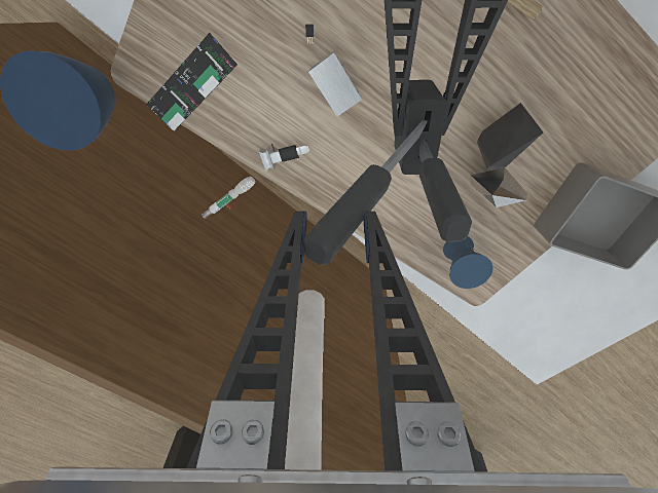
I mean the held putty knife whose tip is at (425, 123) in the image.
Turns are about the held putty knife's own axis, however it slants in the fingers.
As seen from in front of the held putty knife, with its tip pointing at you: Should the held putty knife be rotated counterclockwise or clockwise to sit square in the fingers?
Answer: clockwise
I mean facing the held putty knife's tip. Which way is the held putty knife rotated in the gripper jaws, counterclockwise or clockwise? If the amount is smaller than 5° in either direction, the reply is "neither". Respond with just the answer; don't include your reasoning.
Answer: counterclockwise
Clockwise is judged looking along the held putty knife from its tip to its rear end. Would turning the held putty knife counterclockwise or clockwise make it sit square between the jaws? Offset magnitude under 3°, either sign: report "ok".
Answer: clockwise
